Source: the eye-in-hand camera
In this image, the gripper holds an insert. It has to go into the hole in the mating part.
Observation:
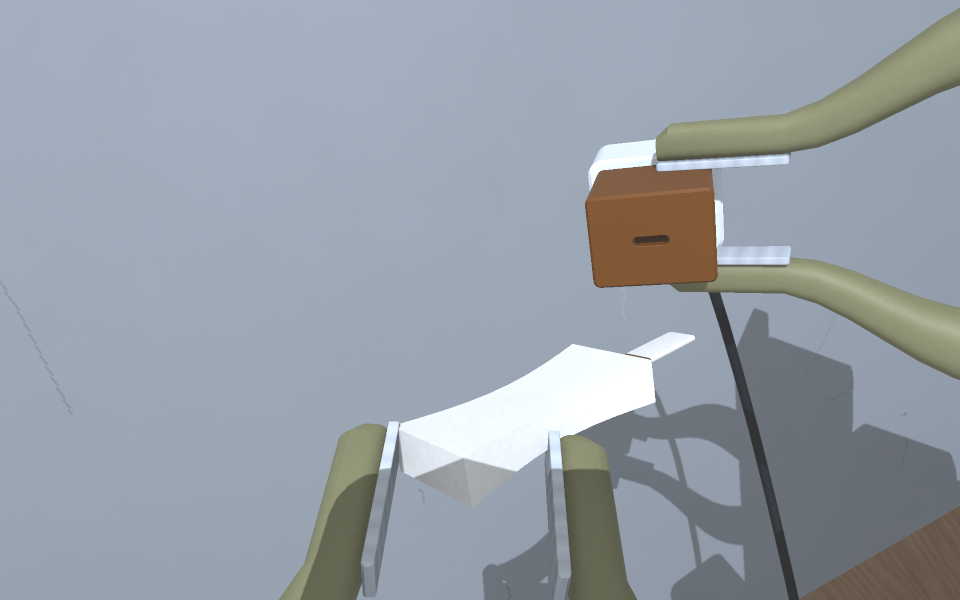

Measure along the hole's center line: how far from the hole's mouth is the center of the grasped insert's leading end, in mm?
5.9 mm
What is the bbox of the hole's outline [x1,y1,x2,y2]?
[632, 235, 669, 246]
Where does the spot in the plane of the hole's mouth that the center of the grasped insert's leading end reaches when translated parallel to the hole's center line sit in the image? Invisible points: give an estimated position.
(682, 317)
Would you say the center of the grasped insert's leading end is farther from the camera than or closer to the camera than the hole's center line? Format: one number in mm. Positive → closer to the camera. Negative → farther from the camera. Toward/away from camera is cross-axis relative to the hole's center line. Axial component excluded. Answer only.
-11.9
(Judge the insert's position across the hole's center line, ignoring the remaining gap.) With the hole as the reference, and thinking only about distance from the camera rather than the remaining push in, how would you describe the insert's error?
Further from the camera than the target
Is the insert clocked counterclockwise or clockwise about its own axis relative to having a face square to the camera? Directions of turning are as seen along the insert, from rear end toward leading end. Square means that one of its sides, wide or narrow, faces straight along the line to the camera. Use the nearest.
Clockwise
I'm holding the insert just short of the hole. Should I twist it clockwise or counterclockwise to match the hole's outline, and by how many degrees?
Clockwise, 4 degrees.
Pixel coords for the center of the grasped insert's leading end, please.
(682, 336)
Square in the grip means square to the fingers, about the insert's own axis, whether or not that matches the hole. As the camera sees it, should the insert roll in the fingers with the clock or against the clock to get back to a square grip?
with the clock
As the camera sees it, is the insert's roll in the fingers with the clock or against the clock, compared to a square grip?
against the clock
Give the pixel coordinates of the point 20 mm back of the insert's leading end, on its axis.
(586, 384)
